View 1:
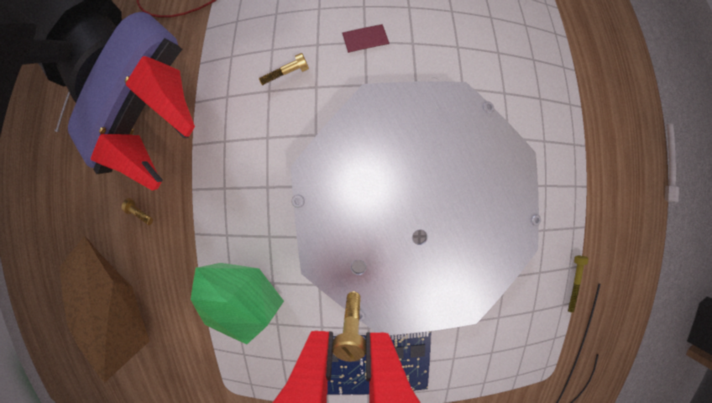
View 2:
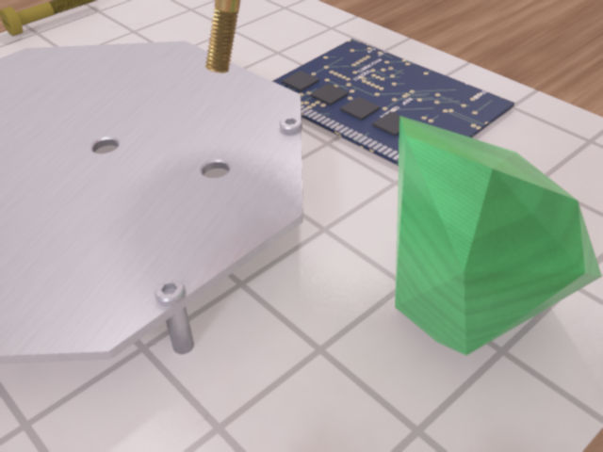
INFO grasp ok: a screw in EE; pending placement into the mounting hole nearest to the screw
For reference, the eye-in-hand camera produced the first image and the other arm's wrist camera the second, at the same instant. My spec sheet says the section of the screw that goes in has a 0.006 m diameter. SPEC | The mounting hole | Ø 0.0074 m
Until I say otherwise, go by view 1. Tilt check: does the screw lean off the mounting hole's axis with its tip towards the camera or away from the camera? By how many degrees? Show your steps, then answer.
Tip at (353, 296)
20 mm back along its center line: (350, 332)
If it were straight, that would be at (351, 318)
The difference has a component of 15.4 px away from the camera
At about 2.38 px/mm, that's 15.4 / 2.38 = 6.5 mm
Its back end leans asin(6.5 / 20) = 19° that way, so its tip points towards the camera
Answer: Towards, 19°
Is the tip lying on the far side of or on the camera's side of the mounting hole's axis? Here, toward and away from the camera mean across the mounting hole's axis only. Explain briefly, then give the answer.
View 1: tip at (353, 296), mounting hole at (358, 267)
View 2: tip at (217, 69), mounting hole at (215, 168)
Let g be the gap along the axis, d the offset away from view 1's camera, and s the offset to the right in view 1
s ≈ -1.0 mm
In view 1 it looks 12.4 mm out along the axis: 0.3 g + 0.95 d + 0.01 s = 12.4
In view 2 it looks 23.5 mm out along the axis: 0.81 g + 0.26 d + 0.53 s = 23.5
Solving: g = 28.3 mm, d = 4.1 mm
Answer: Far side
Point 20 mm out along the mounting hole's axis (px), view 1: (357, 280)
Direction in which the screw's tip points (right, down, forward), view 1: [0.05, -0.38, 0.92]
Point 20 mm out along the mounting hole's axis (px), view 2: (204, 103)
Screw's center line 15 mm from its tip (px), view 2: (226, 6)
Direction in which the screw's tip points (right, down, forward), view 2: [-0.22, 0.85, 0.48]
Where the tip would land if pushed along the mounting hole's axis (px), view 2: (230, 164)
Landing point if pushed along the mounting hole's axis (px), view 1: (355, 274)
